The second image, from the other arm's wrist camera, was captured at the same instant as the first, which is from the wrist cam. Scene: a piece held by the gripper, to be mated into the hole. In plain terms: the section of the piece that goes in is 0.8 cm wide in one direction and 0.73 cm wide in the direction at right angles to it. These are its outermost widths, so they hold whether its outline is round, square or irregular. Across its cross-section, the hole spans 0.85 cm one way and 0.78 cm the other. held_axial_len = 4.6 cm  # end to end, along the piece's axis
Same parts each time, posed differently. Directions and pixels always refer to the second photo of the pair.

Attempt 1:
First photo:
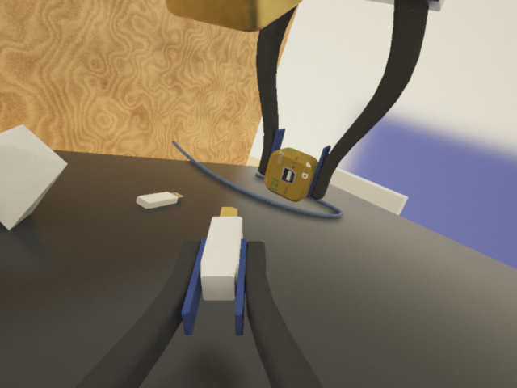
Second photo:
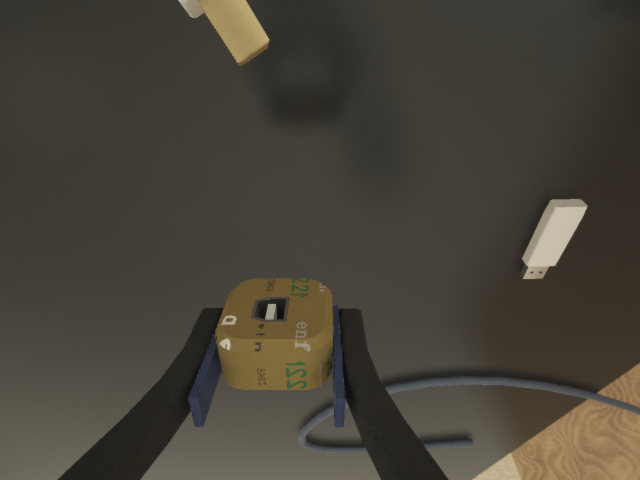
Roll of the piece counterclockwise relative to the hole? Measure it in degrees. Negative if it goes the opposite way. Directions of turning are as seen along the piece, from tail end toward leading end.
12
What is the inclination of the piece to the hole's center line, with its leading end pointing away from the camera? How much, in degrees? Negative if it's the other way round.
-8
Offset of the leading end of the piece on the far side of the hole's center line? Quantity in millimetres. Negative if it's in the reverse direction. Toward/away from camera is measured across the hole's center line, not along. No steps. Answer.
5

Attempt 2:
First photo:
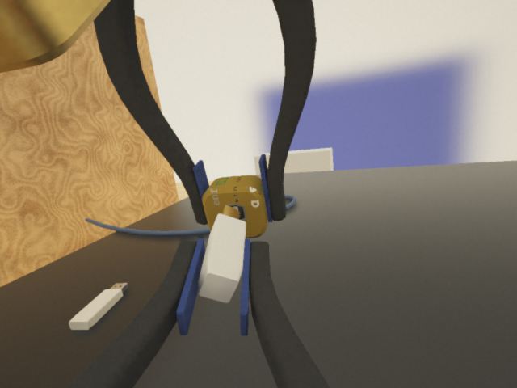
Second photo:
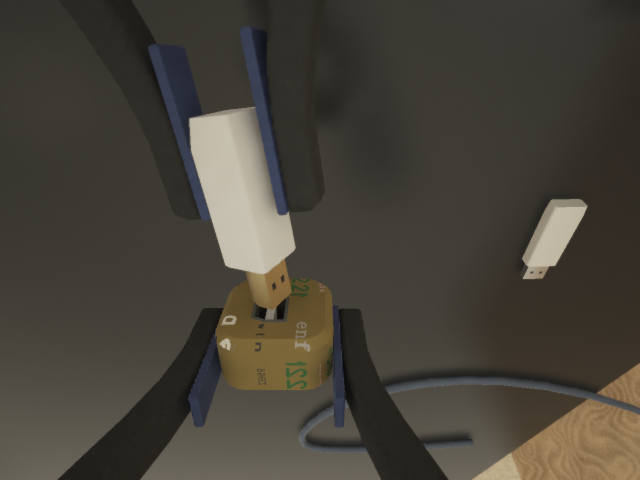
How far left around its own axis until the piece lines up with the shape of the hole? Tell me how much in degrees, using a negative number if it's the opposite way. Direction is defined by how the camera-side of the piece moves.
-30
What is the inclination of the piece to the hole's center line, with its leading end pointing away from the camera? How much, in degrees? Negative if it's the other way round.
-5
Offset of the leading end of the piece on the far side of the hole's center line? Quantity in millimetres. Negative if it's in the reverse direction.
-3

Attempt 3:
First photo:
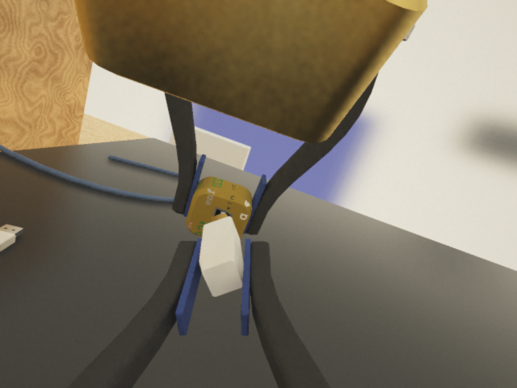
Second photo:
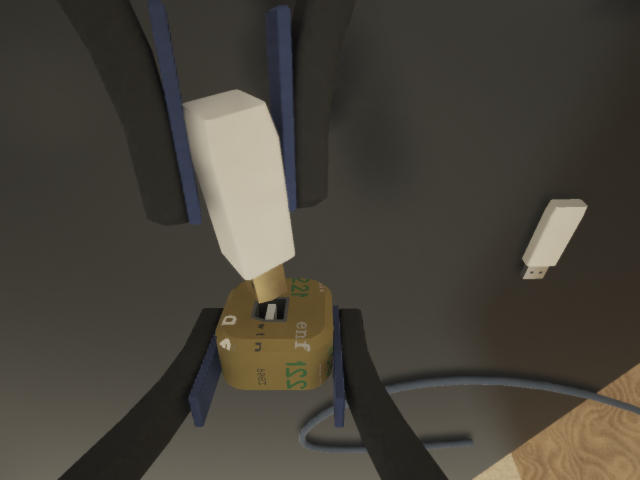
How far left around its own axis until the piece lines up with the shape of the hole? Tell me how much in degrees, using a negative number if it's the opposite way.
37
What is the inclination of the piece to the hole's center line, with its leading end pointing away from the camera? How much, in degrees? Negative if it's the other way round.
10
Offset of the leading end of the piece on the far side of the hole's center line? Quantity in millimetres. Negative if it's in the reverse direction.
-4

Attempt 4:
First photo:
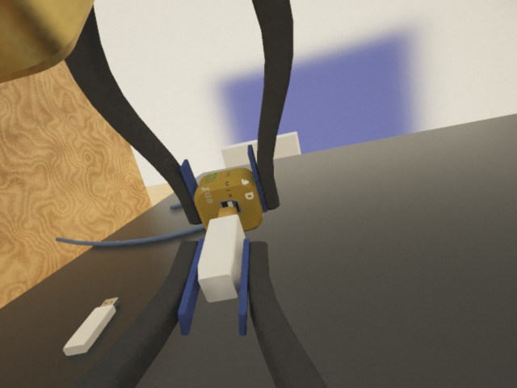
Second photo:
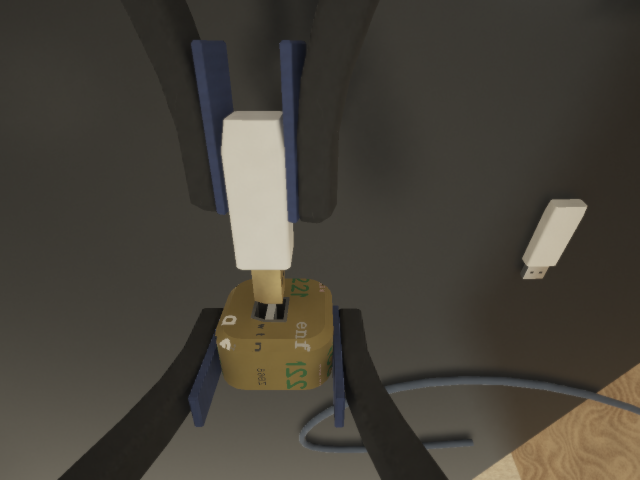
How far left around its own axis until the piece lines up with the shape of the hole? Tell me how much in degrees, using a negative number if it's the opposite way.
0
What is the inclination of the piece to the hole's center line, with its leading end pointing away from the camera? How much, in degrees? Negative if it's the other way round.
0
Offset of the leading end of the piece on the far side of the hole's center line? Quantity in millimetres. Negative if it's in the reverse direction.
0

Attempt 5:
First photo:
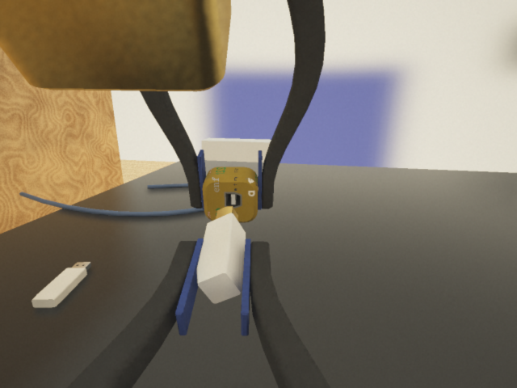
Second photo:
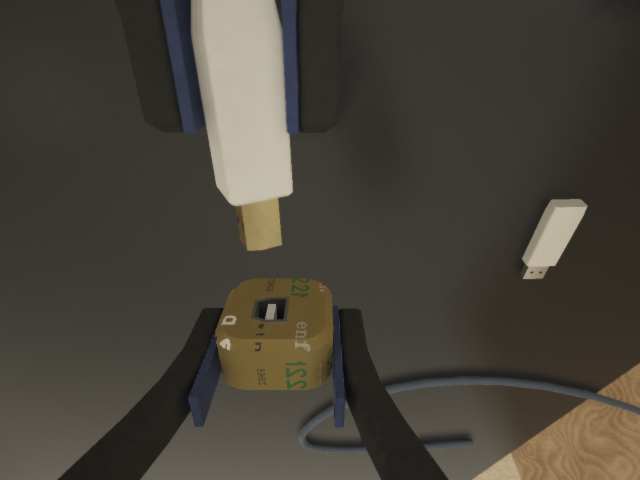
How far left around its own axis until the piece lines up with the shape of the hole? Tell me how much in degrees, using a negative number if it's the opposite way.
27
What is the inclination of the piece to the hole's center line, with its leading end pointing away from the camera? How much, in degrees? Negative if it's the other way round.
-1
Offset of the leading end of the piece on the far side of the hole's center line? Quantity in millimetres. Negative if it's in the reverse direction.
-7

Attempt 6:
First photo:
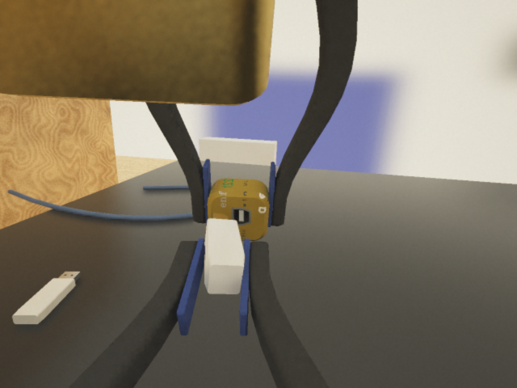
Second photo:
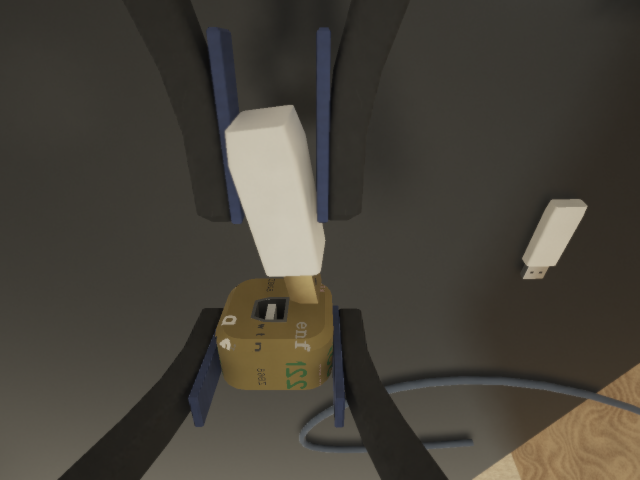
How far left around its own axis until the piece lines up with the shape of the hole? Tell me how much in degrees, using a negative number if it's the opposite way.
-7
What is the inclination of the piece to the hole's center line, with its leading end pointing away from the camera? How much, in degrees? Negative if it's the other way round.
8
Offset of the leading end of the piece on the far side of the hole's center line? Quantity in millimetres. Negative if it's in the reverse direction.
-3
